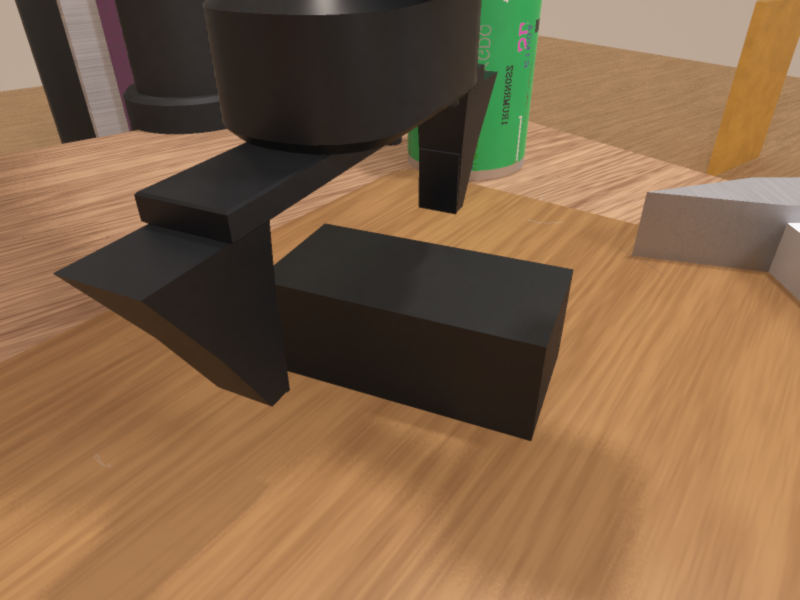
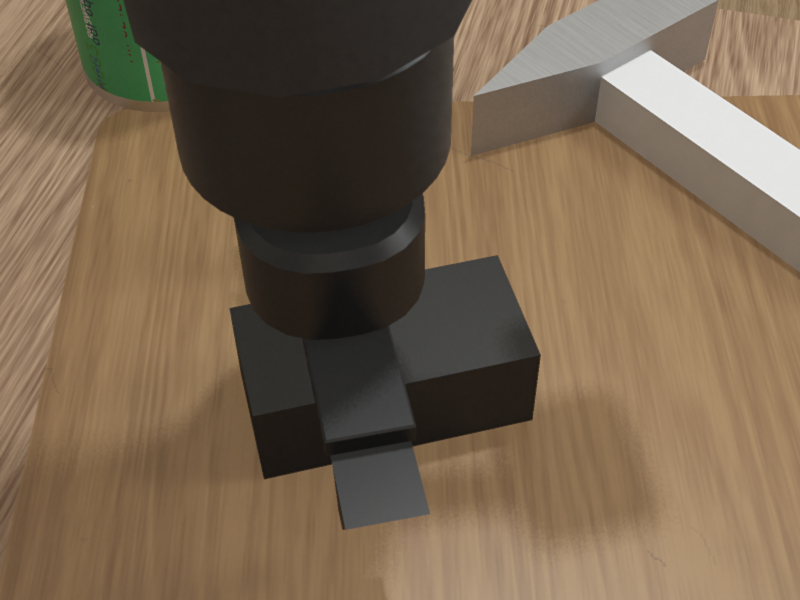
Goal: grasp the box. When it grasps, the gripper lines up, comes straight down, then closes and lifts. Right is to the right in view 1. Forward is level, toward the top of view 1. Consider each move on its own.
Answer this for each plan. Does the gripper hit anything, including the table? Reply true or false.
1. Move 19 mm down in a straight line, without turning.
false
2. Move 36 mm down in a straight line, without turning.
true
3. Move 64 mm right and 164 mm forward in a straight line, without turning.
true
